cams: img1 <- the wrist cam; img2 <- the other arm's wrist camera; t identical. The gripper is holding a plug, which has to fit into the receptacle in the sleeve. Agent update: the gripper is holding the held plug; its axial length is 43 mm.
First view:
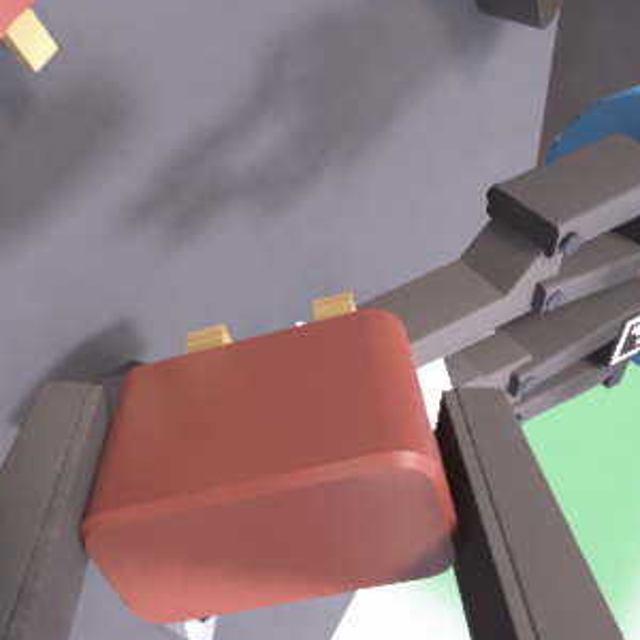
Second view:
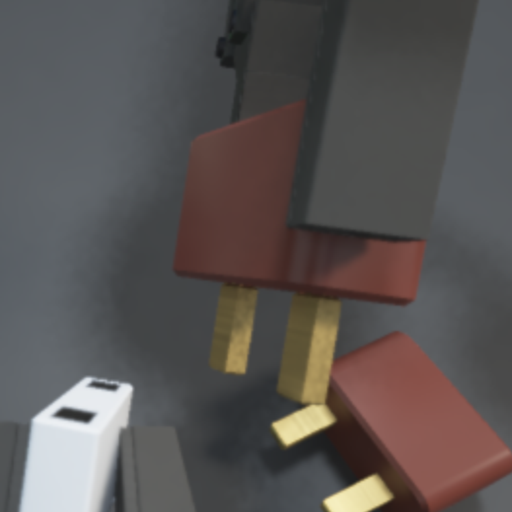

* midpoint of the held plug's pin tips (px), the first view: (271, 320)
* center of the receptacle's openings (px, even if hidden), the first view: (377, 430)
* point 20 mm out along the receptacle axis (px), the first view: (392, 521)
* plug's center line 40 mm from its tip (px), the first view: (270, 530)
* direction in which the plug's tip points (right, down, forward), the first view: [0.02, -0.51, 0.86]
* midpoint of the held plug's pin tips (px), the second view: (259, 384)
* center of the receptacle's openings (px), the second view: (91, 398)
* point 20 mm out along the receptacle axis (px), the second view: (111, 256)
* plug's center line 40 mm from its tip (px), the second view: (297, 148)
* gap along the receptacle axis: 2.3 mm
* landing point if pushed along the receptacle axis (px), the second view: (256, 397)
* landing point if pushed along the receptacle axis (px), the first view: (271, 311)
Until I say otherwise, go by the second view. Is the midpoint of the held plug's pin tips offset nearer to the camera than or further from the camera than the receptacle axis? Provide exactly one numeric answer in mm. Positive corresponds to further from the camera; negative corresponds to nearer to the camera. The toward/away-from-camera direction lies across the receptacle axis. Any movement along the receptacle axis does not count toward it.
24.9
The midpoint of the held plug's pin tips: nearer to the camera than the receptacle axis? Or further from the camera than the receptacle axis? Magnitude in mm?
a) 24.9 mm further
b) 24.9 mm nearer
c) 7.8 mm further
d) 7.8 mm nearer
a
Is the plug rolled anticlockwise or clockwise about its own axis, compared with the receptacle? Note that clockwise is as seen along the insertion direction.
anticlockwise
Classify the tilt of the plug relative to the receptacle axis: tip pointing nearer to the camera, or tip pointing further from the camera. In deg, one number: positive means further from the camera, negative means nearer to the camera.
0
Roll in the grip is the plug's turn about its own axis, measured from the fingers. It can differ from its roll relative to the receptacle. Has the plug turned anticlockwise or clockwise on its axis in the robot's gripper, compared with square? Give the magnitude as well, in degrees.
anticlockwise, 19°
